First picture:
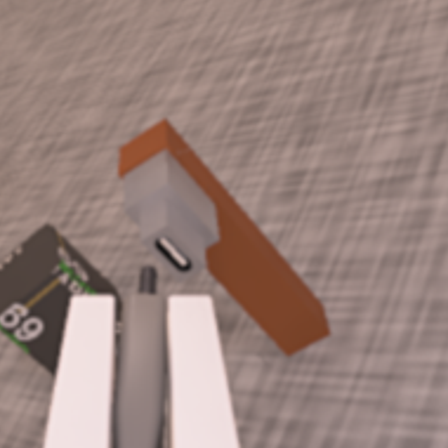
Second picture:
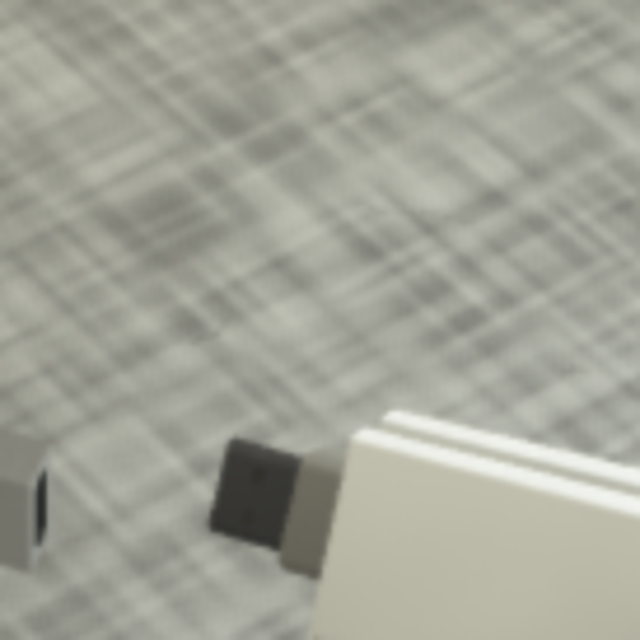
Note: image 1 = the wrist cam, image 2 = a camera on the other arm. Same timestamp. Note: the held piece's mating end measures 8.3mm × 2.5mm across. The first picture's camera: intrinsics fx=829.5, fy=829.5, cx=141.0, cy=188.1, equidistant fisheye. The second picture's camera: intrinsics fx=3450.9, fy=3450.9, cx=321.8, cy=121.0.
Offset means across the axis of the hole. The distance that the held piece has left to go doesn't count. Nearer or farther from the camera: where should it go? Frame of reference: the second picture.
farther
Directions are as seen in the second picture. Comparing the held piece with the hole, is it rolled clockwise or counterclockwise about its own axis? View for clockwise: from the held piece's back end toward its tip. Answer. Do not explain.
Clockwise
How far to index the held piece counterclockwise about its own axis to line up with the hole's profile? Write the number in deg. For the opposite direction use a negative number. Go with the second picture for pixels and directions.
37.2
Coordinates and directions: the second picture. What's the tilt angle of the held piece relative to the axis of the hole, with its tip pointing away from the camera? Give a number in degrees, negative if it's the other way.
3.2
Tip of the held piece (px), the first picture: (148, 286)
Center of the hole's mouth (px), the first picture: (173, 254)
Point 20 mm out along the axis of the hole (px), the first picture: (178, 340)
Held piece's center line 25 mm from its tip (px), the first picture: (138, 421)
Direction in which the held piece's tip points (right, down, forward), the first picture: [0.05, -0.57, 0.82]
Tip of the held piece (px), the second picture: (220, 483)
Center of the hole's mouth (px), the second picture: (41, 508)
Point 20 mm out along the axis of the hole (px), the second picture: (261, 567)
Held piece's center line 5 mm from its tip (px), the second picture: (276, 500)
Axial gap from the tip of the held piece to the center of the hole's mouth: 16 mm
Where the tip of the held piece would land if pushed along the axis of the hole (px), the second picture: (43, 437)
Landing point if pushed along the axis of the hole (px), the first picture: (147, 220)
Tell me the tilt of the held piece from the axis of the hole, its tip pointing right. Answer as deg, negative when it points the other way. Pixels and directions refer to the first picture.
3.4
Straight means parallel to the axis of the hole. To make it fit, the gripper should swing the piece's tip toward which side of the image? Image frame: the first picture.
Left
